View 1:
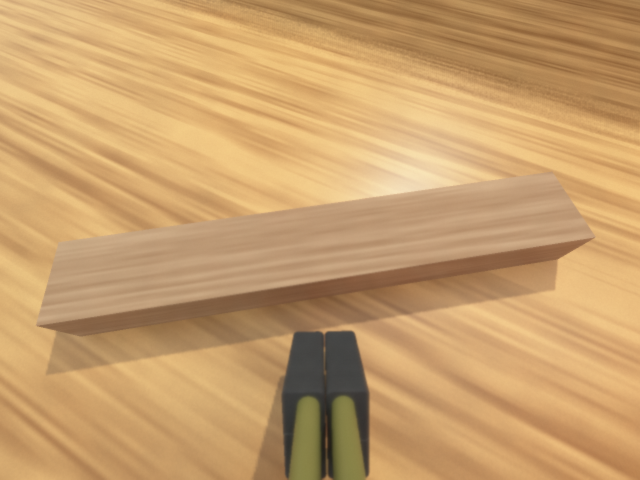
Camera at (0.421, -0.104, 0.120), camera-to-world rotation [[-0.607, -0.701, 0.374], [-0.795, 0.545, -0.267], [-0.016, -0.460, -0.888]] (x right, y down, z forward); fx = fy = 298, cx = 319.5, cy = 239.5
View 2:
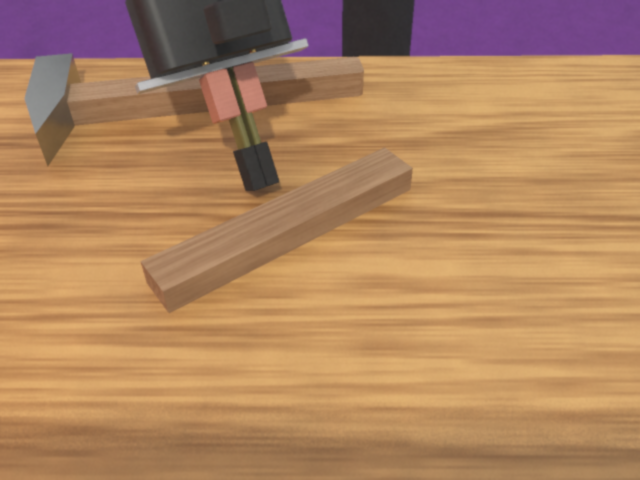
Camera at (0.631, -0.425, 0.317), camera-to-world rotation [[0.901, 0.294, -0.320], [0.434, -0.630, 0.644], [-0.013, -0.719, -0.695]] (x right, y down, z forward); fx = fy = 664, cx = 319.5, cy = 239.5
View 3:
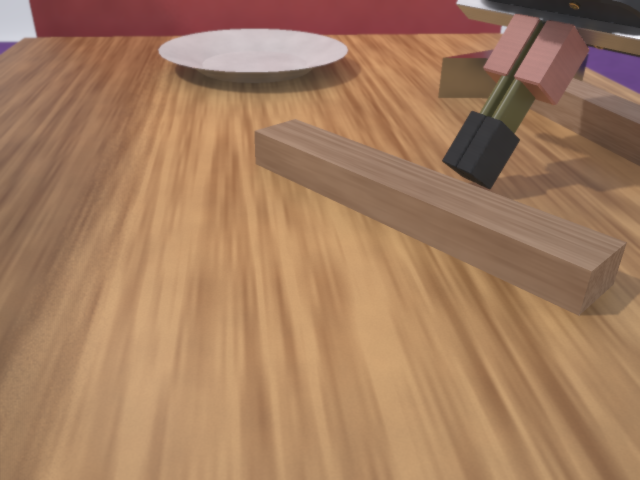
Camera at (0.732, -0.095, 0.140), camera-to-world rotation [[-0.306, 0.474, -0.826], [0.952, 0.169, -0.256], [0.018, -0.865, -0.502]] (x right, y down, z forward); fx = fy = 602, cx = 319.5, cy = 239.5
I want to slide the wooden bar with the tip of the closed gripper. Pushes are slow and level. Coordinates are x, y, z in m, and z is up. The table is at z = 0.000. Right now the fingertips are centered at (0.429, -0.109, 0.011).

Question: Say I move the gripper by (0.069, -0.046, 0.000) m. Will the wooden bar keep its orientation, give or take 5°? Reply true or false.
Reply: false

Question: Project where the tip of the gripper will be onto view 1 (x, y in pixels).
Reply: (311, 173)
